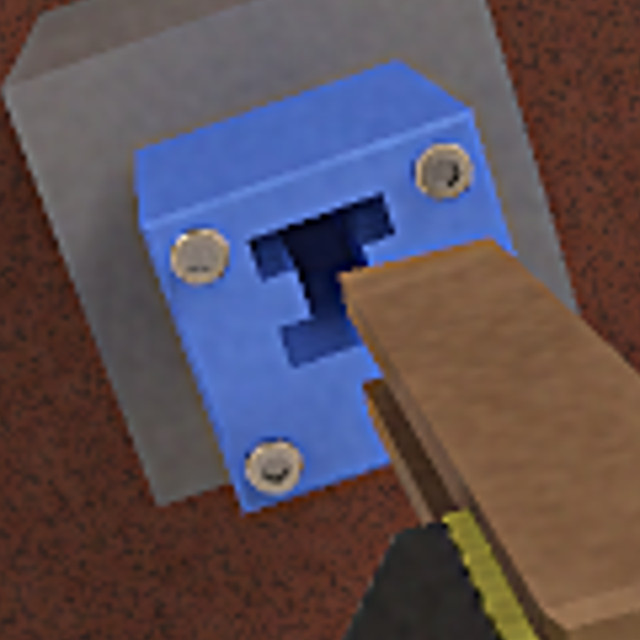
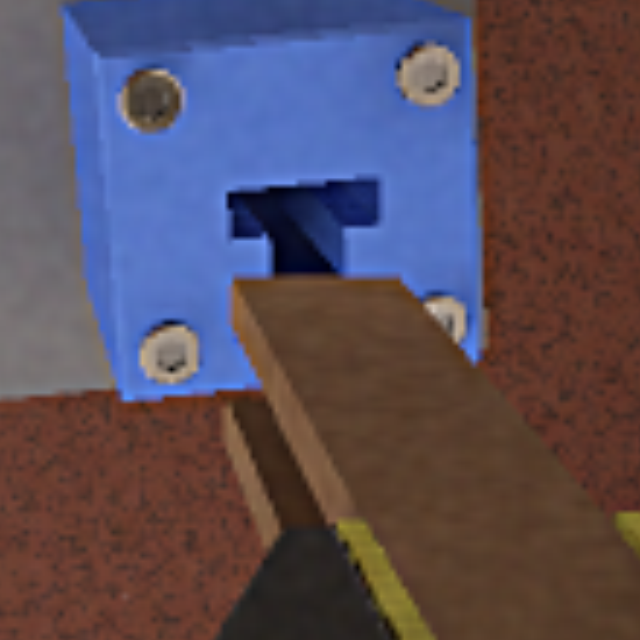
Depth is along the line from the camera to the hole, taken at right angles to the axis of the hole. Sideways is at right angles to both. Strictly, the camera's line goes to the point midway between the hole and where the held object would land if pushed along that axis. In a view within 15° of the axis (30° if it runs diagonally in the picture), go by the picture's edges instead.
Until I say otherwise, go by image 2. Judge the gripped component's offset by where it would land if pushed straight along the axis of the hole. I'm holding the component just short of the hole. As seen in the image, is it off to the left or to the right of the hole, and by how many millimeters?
To the left, 6 mm

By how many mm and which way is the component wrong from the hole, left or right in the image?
6 mm left

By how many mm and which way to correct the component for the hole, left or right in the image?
6 mm right

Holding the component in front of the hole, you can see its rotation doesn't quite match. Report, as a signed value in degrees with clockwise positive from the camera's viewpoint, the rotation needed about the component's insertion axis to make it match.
-5.9 degrees

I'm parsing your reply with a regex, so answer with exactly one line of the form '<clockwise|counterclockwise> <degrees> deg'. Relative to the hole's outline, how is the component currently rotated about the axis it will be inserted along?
clockwise 5.9 deg

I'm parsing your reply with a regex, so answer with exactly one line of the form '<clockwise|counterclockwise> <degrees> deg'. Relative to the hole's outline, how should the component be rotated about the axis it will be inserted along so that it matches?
counterclockwise 5.9 deg

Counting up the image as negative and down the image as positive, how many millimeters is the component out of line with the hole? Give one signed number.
+2 mm
